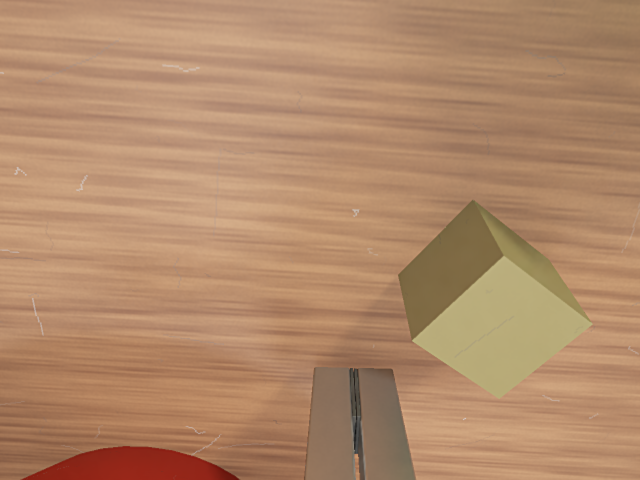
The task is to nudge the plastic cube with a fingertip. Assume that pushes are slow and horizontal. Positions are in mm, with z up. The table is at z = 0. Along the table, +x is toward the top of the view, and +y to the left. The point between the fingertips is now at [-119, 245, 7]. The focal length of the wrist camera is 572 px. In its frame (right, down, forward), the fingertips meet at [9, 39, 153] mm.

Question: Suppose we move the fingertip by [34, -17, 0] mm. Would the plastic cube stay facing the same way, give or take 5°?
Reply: No

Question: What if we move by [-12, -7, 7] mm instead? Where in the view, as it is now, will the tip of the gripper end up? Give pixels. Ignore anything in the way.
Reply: [377, 438]

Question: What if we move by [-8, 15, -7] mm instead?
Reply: [297, 392]
